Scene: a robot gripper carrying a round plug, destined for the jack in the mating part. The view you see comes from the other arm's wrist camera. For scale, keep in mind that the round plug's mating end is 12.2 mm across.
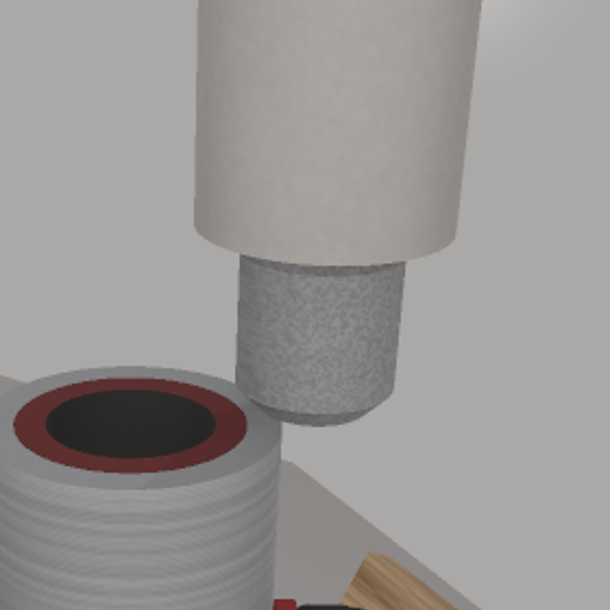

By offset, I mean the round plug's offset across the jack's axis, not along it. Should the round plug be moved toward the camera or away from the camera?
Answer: toward the camera

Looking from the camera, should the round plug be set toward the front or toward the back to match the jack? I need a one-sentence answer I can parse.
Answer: It should be set toward the front.

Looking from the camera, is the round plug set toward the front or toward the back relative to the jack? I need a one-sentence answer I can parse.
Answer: It is set toward the back.

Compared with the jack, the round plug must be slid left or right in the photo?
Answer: Left

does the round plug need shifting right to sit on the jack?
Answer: no
